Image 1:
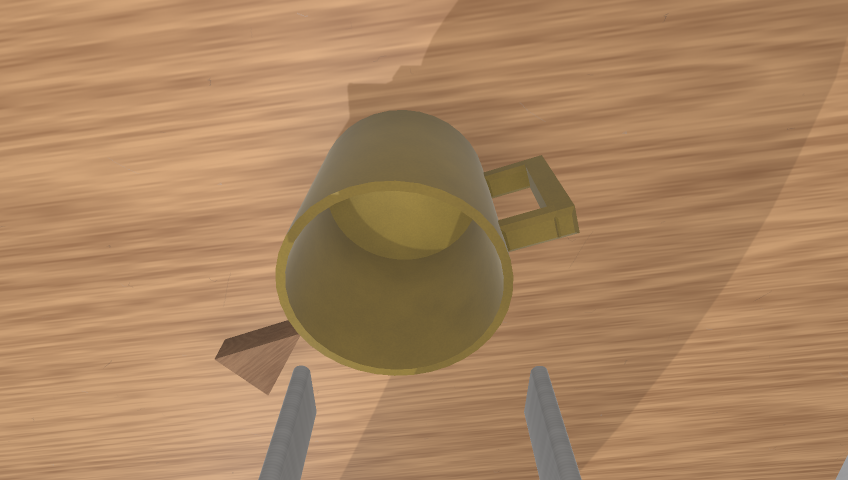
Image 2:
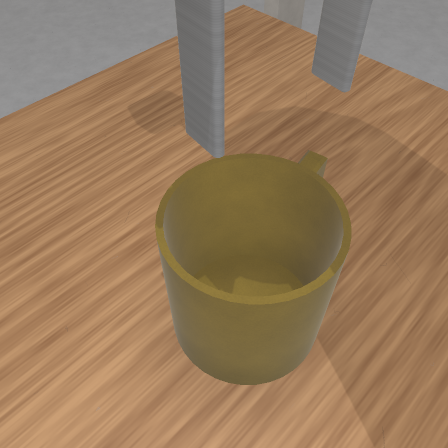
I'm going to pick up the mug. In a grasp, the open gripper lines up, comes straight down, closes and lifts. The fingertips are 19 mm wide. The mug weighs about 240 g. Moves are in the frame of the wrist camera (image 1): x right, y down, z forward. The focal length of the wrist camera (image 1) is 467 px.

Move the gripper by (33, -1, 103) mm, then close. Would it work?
No.
